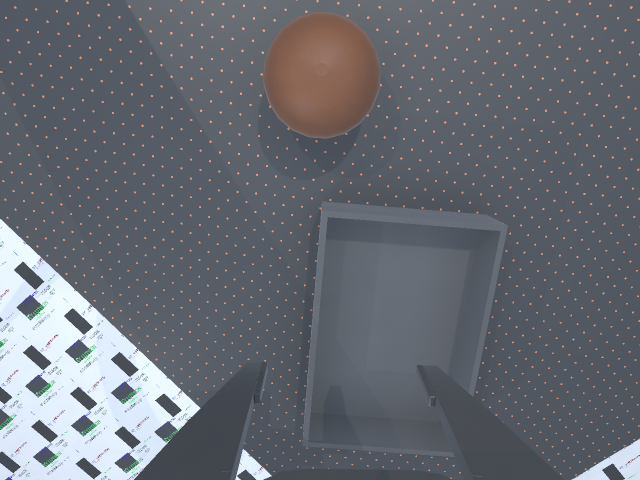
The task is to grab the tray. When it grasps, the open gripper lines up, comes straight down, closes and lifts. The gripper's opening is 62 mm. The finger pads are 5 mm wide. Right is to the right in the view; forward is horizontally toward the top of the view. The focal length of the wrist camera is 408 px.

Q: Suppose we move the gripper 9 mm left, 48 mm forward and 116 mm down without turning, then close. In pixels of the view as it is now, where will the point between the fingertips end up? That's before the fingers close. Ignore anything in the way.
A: [321, 206]

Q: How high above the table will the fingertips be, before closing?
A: 26 mm

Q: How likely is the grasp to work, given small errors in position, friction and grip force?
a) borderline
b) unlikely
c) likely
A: b

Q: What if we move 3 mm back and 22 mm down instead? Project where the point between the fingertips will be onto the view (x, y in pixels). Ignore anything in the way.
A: [339, 347]

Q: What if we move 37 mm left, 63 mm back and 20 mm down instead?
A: [266, 456]

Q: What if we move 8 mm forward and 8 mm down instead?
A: [341, 341]

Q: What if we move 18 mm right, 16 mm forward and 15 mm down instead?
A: [382, 317]
